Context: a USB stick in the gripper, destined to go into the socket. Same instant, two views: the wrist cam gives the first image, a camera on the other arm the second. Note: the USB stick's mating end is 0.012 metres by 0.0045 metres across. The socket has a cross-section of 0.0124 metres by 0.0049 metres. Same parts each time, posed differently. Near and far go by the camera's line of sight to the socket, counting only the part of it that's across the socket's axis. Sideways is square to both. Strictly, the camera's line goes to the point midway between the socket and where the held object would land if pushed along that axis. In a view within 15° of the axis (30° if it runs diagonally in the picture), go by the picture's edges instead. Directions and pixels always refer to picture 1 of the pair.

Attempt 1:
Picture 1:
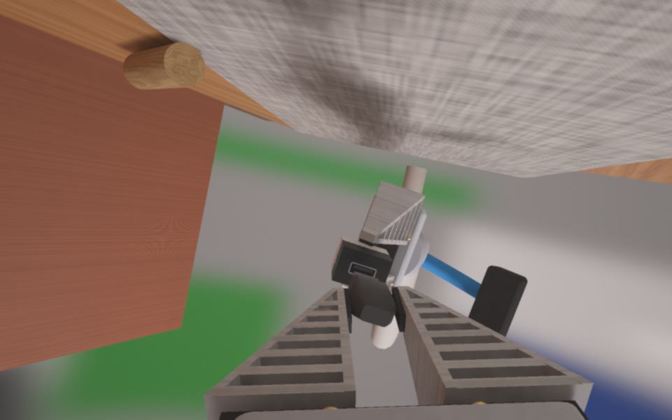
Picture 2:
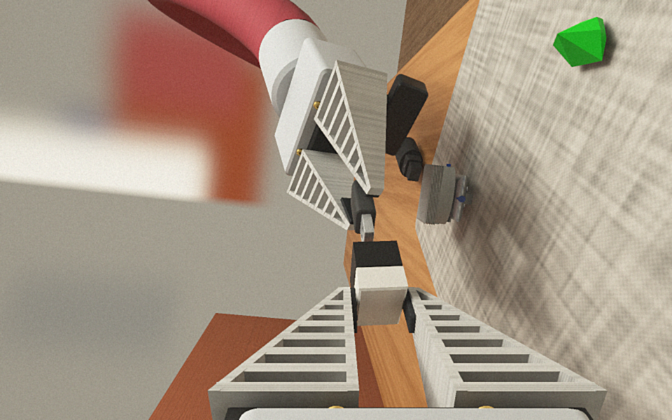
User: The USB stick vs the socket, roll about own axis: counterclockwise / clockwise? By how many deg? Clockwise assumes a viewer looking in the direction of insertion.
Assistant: 0°
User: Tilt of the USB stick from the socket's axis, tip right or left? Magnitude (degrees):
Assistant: 0°
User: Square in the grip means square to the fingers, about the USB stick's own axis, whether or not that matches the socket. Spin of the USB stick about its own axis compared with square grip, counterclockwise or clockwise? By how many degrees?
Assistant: clockwise, 19°
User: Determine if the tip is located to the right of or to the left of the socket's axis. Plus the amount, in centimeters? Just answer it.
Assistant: 0.00 cm
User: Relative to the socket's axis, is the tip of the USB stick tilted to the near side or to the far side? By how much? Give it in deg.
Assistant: 0°
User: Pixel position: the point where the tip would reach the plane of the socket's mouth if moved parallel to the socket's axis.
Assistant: (362, 271)
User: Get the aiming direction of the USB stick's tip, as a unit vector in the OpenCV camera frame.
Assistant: [-0.03, -0.15, 0.99]

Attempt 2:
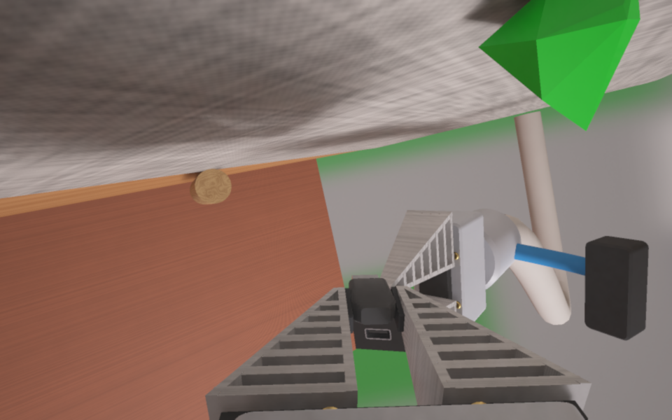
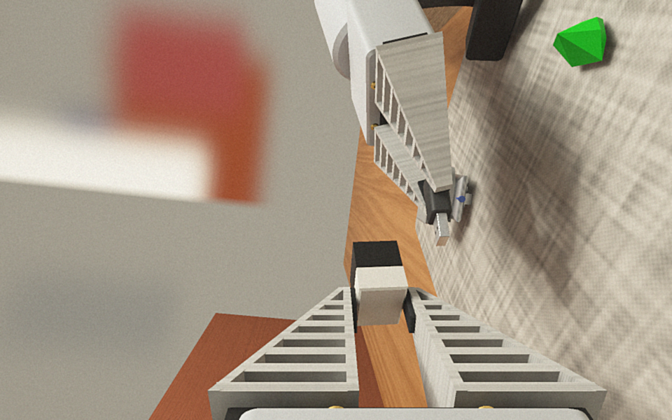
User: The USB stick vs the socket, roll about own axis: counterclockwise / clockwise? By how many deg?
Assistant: clockwise, 7°
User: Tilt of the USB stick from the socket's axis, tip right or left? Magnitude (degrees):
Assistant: left, 16°
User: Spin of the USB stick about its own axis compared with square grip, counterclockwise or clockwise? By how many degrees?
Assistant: 0°
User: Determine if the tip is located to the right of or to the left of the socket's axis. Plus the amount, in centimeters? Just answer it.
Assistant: left, 1.66 cm
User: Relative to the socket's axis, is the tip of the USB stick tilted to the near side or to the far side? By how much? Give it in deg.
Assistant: far side, 13°
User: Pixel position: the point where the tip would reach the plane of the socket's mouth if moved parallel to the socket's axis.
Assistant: (369, 270)
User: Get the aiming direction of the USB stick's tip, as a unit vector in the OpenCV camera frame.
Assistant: [-0.03, -0.15, 0.99]

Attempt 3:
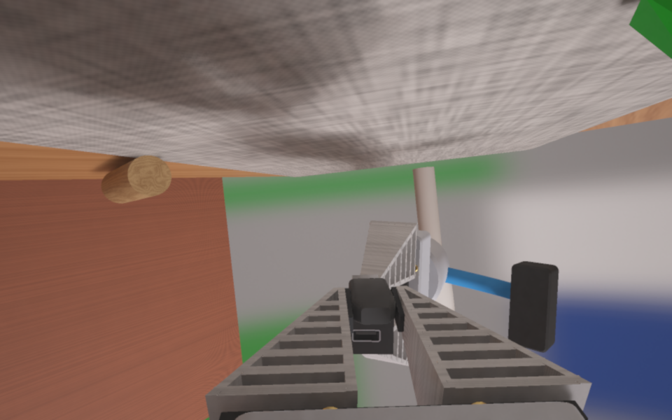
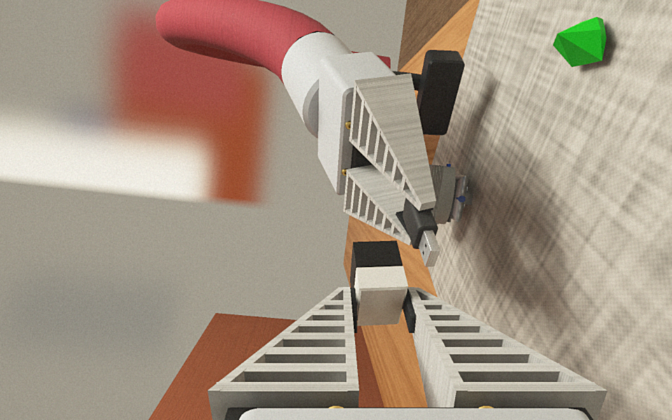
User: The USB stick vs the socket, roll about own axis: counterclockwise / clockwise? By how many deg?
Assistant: counterclockwise, 1°
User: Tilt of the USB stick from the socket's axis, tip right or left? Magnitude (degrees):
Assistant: left, 2°
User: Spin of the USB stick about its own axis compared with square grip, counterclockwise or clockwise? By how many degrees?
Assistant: 0°
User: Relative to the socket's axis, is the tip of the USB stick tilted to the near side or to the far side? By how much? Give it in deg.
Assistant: near side, 3°
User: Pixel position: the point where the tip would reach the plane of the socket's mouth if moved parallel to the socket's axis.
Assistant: (364, 278)
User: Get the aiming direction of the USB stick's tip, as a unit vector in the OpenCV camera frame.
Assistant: [-0.03, -0.15, 0.99]
